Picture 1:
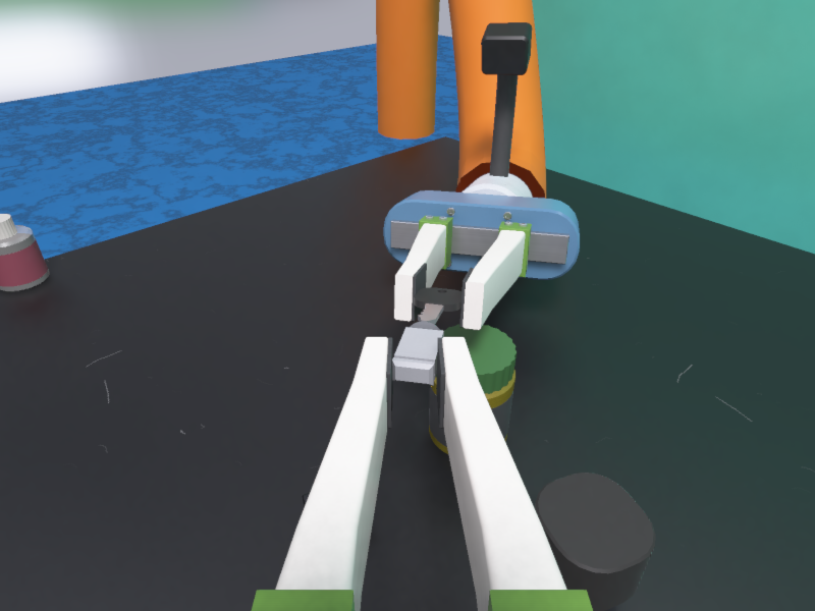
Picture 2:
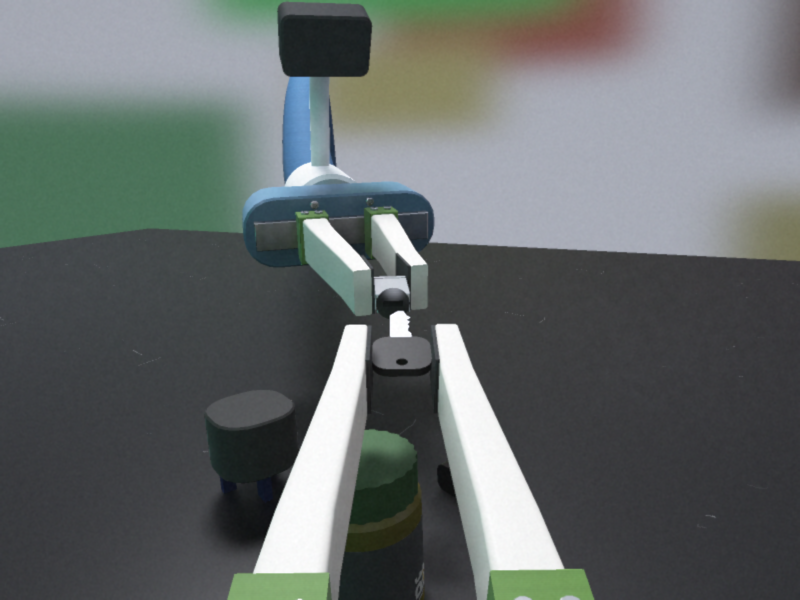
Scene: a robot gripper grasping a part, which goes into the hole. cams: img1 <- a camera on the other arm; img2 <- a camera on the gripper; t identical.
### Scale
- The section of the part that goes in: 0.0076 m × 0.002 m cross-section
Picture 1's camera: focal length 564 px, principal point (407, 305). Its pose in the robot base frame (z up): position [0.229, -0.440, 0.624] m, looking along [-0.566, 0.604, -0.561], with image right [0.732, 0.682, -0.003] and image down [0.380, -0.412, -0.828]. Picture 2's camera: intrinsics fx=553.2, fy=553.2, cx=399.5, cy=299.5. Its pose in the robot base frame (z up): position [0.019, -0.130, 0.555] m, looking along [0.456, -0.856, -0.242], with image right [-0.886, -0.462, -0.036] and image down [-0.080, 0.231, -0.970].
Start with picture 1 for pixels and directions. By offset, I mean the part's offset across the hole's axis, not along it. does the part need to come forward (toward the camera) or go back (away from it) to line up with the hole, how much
forward, 0.7 mm
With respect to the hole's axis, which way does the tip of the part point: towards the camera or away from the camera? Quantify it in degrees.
6 deg towards
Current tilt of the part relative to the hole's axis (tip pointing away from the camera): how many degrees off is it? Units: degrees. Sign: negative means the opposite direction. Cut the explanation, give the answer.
-6
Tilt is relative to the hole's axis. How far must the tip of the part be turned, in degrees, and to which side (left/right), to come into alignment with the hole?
5 degrees, right
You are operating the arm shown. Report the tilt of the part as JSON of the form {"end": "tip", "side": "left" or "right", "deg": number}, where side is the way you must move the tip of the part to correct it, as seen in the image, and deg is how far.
{"end": "tip", "side": "right", "deg": 5}
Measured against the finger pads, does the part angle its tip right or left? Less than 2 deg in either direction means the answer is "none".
none
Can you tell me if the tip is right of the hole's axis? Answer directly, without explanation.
No
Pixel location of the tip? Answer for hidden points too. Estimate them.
(423, 323)
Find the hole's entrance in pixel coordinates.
(424, 338)
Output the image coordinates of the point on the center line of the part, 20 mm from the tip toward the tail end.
(435, 305)
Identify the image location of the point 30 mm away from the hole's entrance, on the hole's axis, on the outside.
(437, 301)
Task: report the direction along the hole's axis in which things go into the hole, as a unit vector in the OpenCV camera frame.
[-0.20, 0.45, -0.87]
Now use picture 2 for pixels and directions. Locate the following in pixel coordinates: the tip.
(400, 314)
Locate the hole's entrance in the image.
(392, 303)
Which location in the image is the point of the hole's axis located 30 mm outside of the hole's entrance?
(398, 334)
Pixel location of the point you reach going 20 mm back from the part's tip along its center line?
(401, 341)
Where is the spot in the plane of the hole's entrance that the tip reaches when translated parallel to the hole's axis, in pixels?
(398, 303)
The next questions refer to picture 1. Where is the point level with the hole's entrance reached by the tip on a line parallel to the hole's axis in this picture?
(418, 337)
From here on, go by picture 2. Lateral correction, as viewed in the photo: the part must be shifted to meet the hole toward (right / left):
Left
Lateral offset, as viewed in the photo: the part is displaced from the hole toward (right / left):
Right
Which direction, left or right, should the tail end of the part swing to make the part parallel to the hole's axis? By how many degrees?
5 deg right
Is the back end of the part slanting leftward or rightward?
It slants leftward.
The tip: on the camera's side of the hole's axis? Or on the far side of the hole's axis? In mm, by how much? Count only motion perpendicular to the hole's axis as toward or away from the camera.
0.4 mm to the far side
